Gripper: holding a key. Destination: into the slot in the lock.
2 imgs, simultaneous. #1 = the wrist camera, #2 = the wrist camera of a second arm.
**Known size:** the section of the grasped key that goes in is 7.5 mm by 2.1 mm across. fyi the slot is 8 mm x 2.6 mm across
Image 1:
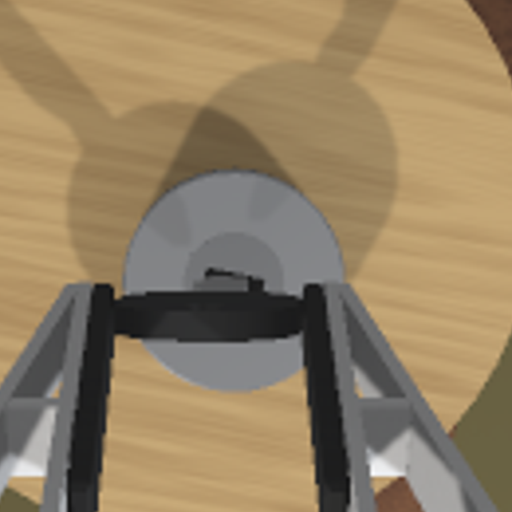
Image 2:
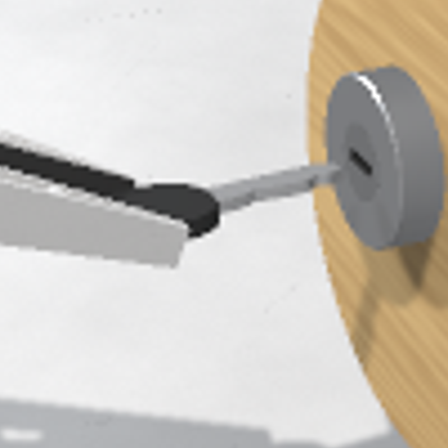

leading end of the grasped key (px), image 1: [220, 284]
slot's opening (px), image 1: [234, 282]
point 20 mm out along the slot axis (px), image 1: [236, 302]
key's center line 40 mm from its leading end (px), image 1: [204, 322]
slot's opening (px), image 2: [360, 162]
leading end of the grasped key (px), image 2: [339, 172]
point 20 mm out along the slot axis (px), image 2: [248, 183]
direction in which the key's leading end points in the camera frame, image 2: [0.90, -0.22, 0.38]
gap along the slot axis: 4.7 mm
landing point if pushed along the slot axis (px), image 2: [365, 167]
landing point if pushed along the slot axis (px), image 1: [220, 280]
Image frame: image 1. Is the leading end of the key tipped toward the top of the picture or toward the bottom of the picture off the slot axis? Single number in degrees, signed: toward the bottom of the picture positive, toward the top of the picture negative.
1.4
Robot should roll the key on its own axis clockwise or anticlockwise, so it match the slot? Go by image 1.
clockwise
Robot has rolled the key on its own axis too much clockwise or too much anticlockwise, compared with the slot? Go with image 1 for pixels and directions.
anticlockwise
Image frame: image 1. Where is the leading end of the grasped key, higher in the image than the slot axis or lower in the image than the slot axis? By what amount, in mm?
higher, 0.3 mm
